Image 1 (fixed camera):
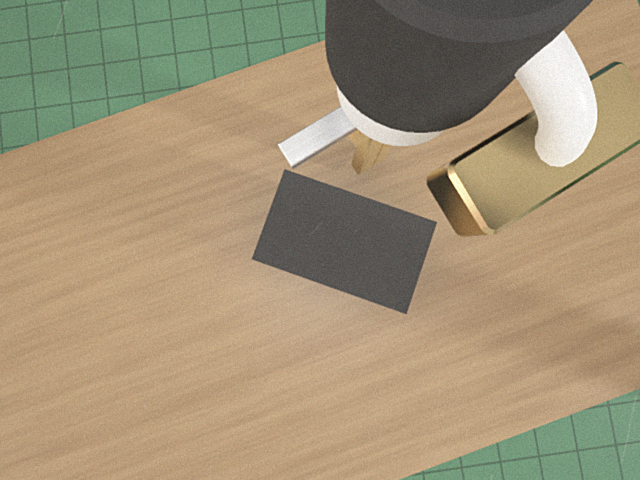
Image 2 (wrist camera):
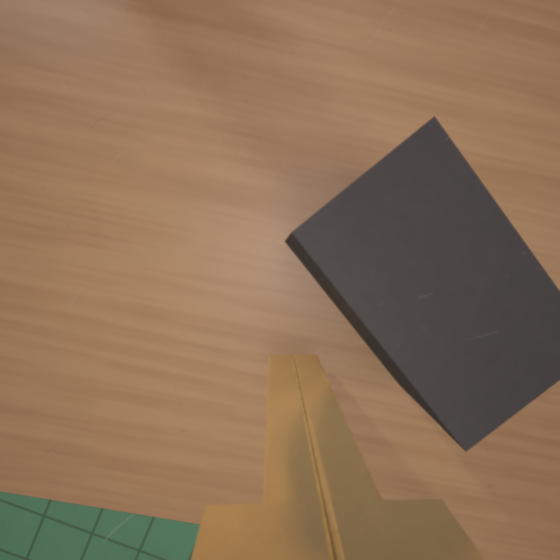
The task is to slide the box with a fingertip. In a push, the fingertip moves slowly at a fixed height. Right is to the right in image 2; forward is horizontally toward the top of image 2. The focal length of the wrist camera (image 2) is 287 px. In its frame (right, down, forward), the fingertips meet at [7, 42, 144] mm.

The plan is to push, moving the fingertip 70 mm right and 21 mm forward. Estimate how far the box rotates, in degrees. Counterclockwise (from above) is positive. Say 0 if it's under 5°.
38
